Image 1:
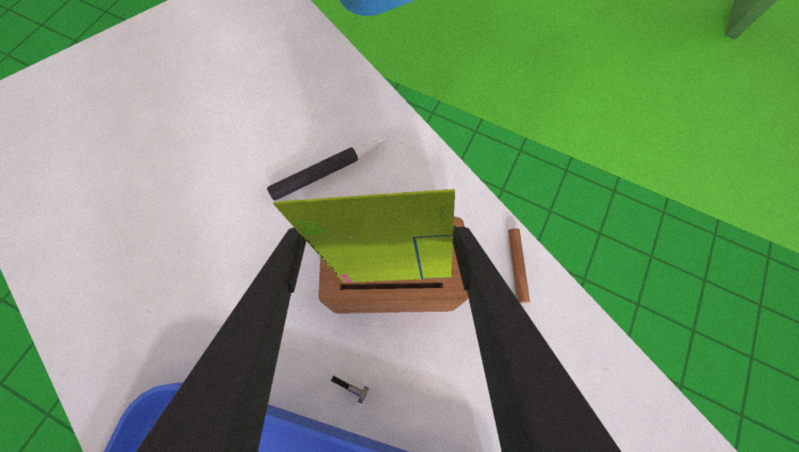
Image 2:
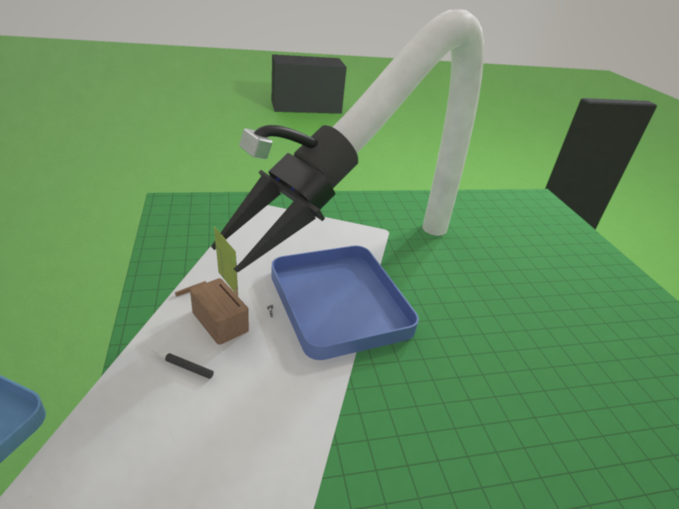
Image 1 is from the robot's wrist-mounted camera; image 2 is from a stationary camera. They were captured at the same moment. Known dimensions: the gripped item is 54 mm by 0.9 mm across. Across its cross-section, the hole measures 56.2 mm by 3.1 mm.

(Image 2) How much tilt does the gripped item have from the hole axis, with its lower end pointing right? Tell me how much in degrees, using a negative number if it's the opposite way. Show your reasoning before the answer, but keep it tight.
Lower end at (228, 284)
50 mm back along its center line: (226, 258)
If it were straight, that would be at (226, 255)
The difference has a component of 0.6 px left
At about 0.78 px/mm, that's 0.6 / 0.78 = 0.8 mm
Its top leans asin(0.8 / 50) = 1° that way, so its lower end points right
=> 1

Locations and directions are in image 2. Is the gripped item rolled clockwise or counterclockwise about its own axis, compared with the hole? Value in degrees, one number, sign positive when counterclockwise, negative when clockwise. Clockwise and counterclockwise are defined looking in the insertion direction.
0

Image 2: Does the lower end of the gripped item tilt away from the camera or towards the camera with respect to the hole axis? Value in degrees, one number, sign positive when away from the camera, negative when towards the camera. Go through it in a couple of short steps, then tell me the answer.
If it were straight, the gripped item would be seen about 51° from end-on
It's seen about 42° from end-on
Its top leans 51 - 42 = 9° towards the camera, so its lower end points away from the camera
=> 9

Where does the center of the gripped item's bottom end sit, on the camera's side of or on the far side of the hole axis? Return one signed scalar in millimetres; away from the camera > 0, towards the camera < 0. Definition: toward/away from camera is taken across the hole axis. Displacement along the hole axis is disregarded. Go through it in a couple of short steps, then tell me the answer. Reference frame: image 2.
Lower end at (228, 284), hole at (229, 295)
Gap along the axis ≈ 18.1 mm
Pushed straight in, it lands at (228, 294)
Its miss has a component of 1.0 px away from the camera
Scale that way ≈ 0.46 px/mm
Offset = 1.0 / 0.46 = 2.2 mm
=> 2.2

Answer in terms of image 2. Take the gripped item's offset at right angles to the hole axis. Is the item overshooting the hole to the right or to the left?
left

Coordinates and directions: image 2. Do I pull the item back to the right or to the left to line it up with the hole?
right
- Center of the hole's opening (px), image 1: (391, 286)
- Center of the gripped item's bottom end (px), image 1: (396, 279)
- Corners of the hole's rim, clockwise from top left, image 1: (339, 284), (442, 282), (443, 288), (339, 289)
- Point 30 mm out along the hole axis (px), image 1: (391, 274)
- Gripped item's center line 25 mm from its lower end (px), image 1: (389, 263)
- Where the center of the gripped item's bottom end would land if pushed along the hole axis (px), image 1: (396, 286)

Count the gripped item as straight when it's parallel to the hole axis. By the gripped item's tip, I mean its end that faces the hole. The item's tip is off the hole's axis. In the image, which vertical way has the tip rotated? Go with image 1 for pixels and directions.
Down
